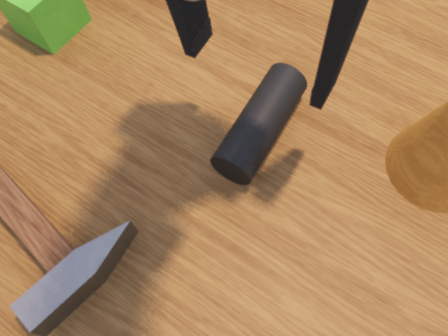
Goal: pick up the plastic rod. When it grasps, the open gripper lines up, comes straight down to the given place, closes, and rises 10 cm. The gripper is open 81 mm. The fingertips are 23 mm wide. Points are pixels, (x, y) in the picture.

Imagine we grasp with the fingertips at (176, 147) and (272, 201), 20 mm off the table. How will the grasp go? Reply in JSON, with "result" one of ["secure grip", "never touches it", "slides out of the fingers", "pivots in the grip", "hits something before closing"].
{"result": "secure grip"}
